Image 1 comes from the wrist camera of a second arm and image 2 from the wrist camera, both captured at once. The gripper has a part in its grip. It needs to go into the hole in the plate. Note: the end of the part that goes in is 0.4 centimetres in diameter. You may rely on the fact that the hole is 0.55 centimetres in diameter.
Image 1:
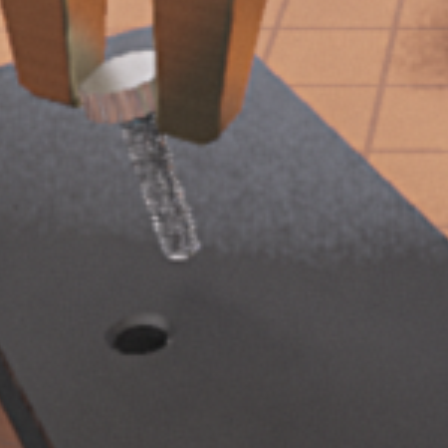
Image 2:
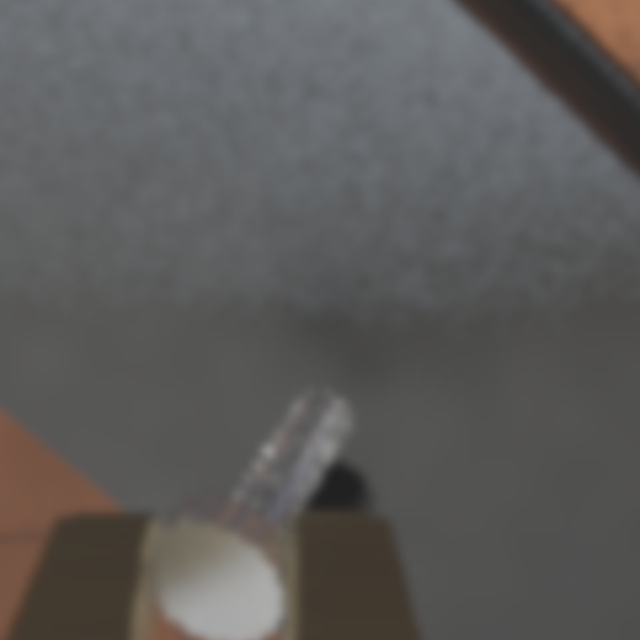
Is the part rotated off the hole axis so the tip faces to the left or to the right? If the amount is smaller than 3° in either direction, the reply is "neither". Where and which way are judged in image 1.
Right

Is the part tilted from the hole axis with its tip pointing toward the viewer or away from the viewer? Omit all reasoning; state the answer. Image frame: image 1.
Toward

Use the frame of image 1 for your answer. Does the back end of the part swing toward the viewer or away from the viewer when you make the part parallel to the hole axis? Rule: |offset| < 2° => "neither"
Toward

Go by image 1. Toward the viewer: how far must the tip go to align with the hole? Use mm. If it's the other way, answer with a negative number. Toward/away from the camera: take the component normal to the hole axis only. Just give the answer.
8.5

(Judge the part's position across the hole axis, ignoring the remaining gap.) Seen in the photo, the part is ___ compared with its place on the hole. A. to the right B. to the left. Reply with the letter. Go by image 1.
A

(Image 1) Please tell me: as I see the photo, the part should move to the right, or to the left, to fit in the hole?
To the left
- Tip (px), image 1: (182,250)
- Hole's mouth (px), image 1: (139,334)
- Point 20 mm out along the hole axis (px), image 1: (111,154)
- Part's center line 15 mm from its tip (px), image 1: (138,115)
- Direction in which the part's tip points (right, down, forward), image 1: [0.26, 0.78, 0.57]
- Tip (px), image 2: (325,413)
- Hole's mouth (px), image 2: (327,495)
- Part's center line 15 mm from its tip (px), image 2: (240,541)
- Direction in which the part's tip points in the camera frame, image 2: [0.36, -0.50, 0.79]
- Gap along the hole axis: 3.5 mm
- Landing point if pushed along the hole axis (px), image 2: (333,384)
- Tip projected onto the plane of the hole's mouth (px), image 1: (186,279)
